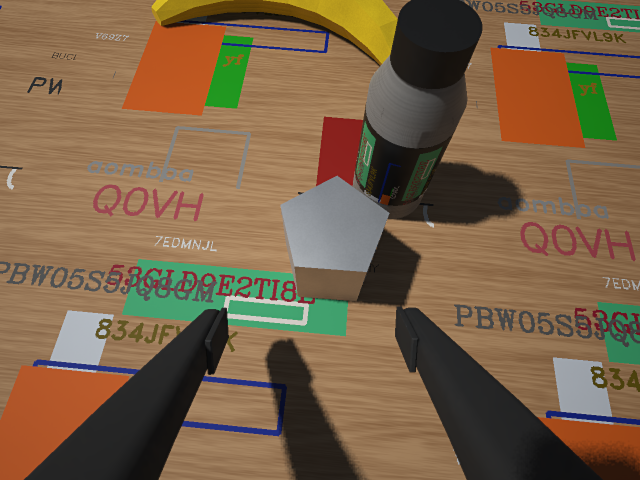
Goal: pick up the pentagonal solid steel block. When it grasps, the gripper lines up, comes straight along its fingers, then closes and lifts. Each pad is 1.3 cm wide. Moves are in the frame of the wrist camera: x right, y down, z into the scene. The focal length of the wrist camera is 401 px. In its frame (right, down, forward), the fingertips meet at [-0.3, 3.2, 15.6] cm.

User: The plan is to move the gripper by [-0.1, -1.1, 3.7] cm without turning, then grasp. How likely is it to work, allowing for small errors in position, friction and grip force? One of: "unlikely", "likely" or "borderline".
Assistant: borderline

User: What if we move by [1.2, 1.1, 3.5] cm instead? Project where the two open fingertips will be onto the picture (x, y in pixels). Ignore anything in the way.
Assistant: [270, 329] and [407, 328]

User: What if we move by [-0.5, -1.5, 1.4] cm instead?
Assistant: [224, 279] and [377, 278]

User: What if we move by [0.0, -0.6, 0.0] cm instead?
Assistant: [228, 307] and [395, 306]

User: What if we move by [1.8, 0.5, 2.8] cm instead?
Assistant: [281, 322] and [422, 320]

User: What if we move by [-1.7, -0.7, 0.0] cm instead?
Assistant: [183, 305] and [351, 304]

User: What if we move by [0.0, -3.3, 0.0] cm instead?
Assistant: [228, 237] and [395, 236]

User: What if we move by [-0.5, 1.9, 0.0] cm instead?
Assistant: [214, 370] and [381, 368]
